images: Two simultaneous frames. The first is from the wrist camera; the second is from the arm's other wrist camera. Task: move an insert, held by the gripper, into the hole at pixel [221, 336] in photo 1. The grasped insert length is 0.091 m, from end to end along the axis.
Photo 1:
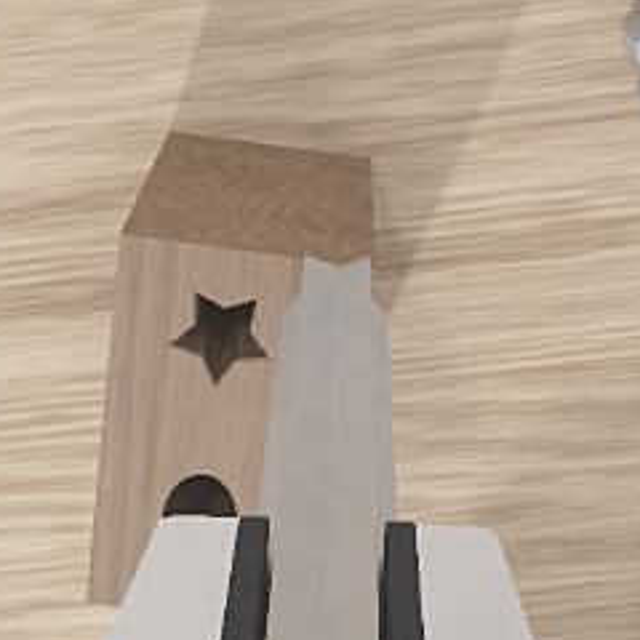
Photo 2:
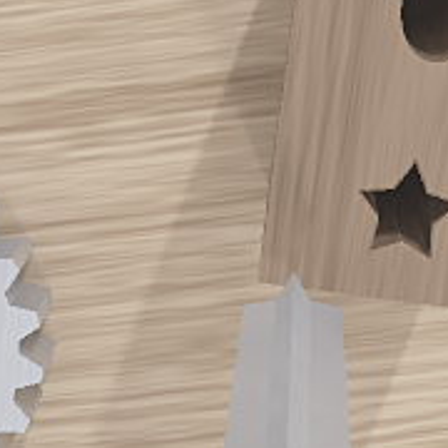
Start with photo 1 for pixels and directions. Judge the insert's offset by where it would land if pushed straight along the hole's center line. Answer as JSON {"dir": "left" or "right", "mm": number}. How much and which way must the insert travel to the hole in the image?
{"dir": "left", "mm": 12.1}
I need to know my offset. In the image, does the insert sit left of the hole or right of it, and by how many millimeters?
Right of it, 12.1 mm
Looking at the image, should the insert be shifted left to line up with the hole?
Yes
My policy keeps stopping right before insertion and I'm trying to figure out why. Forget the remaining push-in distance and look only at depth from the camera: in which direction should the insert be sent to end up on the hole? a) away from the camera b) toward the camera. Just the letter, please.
a
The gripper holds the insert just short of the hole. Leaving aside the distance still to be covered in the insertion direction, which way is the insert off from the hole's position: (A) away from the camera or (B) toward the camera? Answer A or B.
B
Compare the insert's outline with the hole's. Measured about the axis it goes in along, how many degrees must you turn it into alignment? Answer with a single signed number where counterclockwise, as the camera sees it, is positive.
-6 degrees
